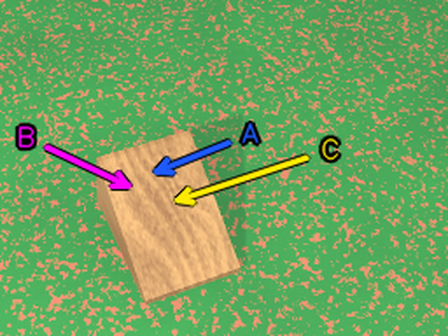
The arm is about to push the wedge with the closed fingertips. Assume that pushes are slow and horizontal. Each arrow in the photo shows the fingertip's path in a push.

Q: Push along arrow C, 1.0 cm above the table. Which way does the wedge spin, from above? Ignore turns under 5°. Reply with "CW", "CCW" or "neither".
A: neither
